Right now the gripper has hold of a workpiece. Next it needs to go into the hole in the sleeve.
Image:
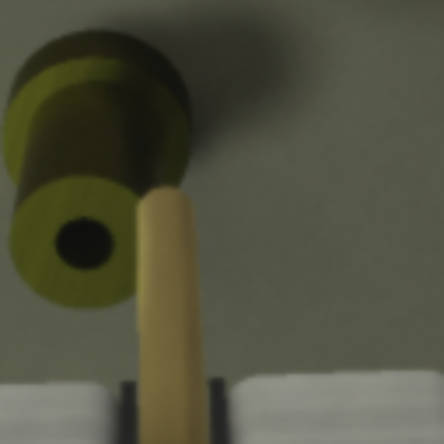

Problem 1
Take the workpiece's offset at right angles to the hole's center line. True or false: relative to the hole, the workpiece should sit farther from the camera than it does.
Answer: True

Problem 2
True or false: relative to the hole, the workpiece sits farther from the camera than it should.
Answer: False

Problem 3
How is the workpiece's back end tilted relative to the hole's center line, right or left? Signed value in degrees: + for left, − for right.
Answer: -2

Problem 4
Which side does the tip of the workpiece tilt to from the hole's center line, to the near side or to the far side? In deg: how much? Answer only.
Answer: 0 deg

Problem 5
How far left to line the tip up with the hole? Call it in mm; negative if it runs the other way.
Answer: 5.8

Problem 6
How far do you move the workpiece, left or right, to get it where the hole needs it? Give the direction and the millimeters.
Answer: 5.8 mm left

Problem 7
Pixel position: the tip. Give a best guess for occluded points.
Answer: (166, 209)

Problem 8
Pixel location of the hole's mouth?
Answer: (84, 244)

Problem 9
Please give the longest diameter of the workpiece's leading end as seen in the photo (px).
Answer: 41

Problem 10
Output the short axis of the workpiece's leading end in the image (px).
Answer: 36

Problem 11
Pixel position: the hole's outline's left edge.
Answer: (54, 241)

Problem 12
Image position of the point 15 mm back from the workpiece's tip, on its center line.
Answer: (170, 313)

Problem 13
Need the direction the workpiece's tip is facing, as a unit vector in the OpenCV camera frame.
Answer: [-0.02, -0.45, 0.89]

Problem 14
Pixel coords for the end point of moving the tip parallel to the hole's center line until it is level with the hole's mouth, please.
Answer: (168, 165)
